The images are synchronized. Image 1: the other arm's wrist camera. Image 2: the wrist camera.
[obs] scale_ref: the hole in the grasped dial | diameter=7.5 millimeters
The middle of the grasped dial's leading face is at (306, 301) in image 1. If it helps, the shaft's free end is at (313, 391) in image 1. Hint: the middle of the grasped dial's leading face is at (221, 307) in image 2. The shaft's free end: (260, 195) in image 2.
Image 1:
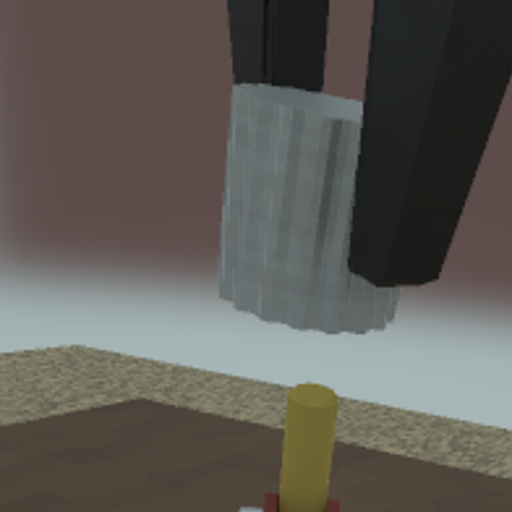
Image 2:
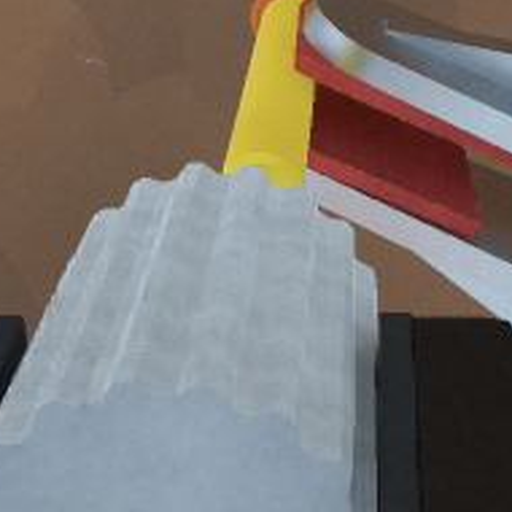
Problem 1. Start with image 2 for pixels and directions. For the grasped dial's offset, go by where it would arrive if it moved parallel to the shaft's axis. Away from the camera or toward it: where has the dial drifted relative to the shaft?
Away from it
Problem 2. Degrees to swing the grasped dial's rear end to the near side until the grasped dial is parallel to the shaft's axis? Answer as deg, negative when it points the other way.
-3.3
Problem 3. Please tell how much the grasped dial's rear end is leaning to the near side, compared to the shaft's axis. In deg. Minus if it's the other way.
+3.3
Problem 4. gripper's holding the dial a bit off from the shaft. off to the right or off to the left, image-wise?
to the left
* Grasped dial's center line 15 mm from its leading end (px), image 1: (324, 174)
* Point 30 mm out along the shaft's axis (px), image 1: (339, 145)
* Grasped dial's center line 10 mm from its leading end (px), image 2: (200, 407)
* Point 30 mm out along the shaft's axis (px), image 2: (203, 508)
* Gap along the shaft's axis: 11.7 mm
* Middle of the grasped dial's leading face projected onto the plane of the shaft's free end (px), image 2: (241, 212)
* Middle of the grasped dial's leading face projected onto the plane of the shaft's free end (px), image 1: (298, 387)
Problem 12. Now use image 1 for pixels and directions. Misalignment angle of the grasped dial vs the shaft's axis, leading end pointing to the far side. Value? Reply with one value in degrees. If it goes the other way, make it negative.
-1.0
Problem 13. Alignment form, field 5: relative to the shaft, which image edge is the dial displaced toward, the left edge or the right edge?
Left edge
